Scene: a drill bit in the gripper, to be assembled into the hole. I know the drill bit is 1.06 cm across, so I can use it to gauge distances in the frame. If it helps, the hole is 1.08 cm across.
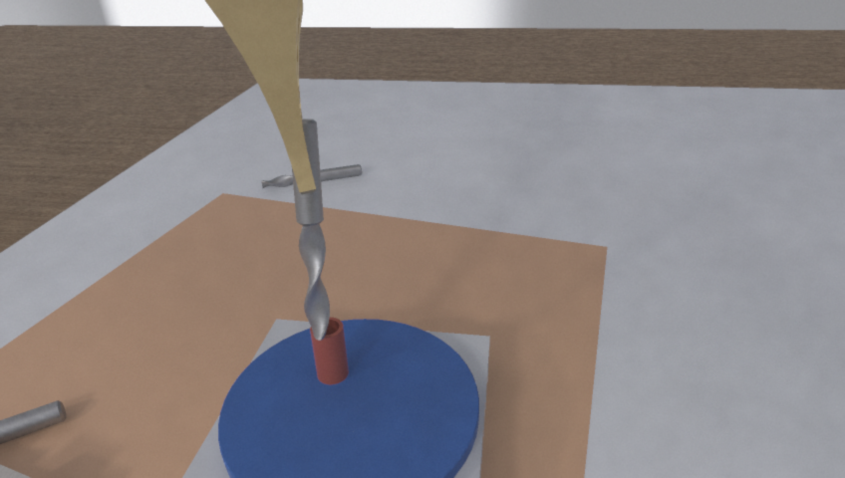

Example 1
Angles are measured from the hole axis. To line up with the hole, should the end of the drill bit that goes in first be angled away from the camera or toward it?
away
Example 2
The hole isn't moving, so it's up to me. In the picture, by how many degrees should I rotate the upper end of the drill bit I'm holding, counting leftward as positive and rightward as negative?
3°
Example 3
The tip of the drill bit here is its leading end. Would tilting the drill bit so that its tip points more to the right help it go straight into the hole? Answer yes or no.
yes
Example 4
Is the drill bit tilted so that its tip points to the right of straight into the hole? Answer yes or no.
no
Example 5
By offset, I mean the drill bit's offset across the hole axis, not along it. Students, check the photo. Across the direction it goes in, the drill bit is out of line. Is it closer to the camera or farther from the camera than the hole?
Closer
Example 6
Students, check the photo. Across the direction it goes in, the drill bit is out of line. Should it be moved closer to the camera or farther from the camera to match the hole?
Farther
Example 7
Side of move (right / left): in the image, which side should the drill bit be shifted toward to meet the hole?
Right
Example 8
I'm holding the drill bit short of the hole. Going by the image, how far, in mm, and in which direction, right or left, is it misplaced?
4 mm, left
